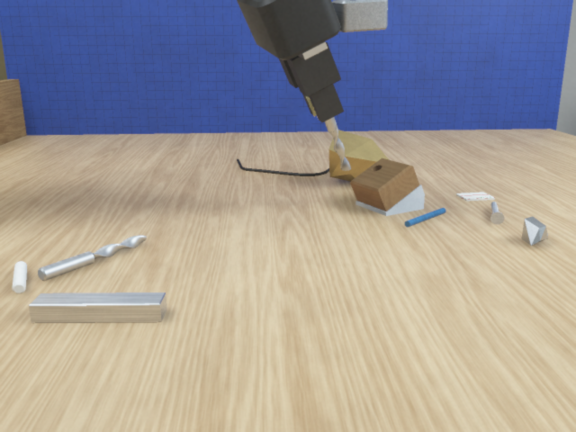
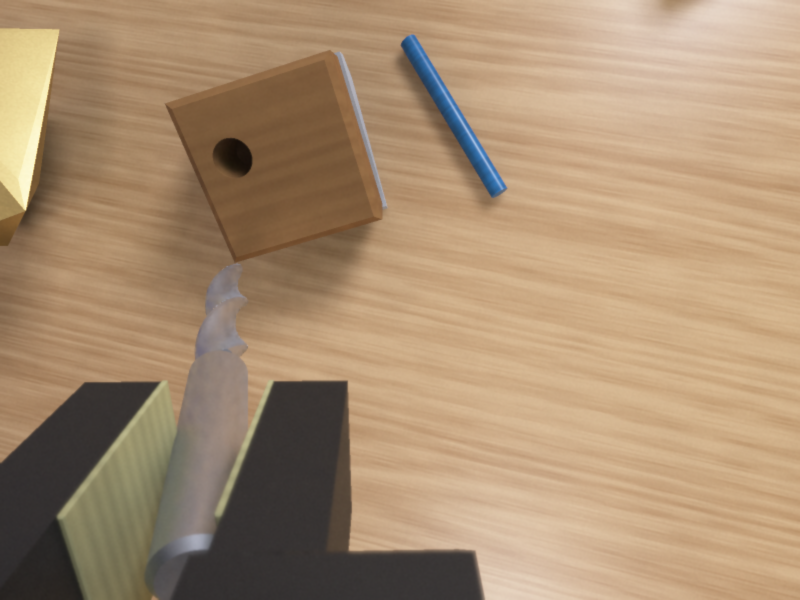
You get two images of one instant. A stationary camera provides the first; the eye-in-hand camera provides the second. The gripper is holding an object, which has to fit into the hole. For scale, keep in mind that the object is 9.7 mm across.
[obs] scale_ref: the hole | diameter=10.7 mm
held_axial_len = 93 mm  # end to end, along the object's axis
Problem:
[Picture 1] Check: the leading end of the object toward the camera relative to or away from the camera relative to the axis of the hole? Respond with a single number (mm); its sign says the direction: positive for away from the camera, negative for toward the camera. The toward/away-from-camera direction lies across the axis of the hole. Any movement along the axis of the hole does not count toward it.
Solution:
-6.4
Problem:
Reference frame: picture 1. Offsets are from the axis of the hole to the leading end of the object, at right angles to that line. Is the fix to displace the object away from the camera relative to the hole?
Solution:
Yes
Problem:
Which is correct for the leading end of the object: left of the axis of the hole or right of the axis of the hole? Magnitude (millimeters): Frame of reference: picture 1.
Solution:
Left, 28.4 mm
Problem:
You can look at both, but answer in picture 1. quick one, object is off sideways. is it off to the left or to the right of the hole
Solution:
to the left
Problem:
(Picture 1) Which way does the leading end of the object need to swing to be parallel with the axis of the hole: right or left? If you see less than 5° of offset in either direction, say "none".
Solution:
none
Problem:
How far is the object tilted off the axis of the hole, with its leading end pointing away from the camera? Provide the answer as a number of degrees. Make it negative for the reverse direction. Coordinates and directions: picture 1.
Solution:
14
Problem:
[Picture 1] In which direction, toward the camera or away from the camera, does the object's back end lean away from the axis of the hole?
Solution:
Toward
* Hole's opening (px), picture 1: (376, 168)
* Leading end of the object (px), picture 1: (346, 169)
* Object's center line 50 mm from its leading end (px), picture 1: (333, 130)
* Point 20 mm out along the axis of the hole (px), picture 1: (370, 151)
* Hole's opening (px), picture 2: (232, 158)
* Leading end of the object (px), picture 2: (229, 278)
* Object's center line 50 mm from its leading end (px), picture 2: (219, 370)
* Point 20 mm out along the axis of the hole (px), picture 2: (208, 168)
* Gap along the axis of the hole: 15.1 mm
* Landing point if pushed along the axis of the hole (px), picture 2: (244, 260)
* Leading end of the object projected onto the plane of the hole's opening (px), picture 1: (351, 181)
